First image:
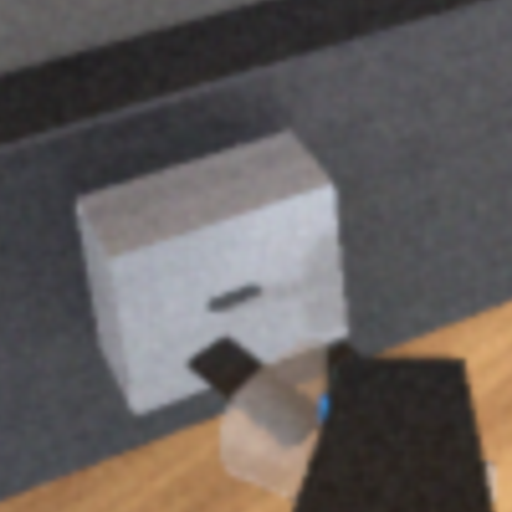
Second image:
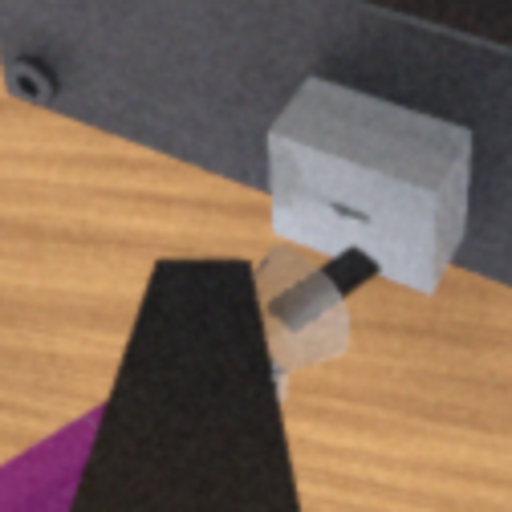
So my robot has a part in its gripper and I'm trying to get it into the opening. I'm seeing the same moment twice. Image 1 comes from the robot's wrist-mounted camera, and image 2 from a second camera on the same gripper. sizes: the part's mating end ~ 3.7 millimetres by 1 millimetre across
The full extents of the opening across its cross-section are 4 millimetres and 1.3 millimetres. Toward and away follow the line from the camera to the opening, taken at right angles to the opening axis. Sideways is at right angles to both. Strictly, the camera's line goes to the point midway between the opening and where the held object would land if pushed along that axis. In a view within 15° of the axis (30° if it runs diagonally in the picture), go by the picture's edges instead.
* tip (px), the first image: [207, 351]
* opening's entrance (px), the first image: [235, 299]
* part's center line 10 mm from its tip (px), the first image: [307, 429]
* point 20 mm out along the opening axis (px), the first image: [351, 477]
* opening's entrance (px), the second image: [350, 214]
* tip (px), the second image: [366, 258]
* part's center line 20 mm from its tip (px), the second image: [187, 384]
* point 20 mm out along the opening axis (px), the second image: [240, 390]
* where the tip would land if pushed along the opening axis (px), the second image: [385, 226]
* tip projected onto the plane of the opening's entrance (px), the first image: [188, 318]
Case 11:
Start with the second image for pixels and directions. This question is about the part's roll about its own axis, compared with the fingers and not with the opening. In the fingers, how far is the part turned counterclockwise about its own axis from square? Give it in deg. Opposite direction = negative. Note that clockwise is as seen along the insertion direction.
0
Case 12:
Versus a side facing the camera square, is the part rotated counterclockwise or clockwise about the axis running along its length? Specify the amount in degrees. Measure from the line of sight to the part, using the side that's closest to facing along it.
Can't tell exactly from this view: somewhere between 8 degrees counterclockwise and 47 degrees counterclockwise. I'd look again from closer, or from another side.
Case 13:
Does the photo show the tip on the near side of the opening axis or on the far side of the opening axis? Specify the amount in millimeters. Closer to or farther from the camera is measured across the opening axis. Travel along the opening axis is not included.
1.4 mm to the near side
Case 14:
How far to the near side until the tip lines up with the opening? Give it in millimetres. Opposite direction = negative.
-1.4
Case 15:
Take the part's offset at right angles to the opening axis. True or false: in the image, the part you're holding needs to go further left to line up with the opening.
True
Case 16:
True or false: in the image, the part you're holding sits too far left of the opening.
False
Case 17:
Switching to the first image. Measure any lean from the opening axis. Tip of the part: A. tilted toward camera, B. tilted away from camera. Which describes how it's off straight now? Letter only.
A
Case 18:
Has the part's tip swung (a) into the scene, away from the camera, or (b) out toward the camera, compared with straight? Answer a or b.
b
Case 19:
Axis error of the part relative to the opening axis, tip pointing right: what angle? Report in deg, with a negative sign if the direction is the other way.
-16
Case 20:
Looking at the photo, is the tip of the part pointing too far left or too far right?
It's pointing too far left.
